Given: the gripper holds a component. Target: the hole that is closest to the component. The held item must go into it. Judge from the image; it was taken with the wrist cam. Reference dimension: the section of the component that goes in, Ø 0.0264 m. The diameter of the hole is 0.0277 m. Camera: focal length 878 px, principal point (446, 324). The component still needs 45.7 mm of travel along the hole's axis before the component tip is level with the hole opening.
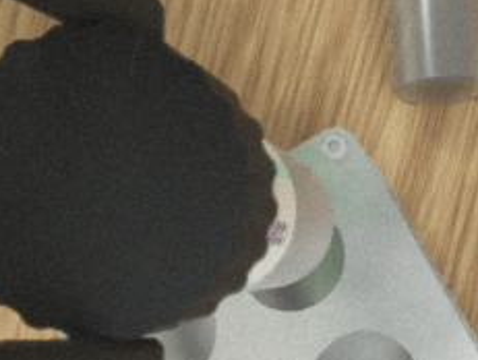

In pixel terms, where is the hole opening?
(289, 255)
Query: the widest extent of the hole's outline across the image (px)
112 px
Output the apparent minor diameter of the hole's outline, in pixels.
109 px
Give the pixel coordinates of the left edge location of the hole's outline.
(234, 256)
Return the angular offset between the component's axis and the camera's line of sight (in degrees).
13 deg
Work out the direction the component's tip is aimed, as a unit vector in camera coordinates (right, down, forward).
[0.02, -0.07, 1.00]
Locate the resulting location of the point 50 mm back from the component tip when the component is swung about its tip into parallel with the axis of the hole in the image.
(170, 174)
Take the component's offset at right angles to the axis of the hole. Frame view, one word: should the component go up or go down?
down
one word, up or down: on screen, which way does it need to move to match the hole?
down
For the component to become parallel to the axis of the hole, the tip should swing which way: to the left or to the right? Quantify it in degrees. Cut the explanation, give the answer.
right, 2 deg
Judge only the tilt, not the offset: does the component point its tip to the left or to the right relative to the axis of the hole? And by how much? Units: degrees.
left, 2 deg
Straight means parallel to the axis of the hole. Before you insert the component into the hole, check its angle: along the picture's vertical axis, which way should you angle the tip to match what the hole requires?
Down
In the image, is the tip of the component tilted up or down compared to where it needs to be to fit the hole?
up
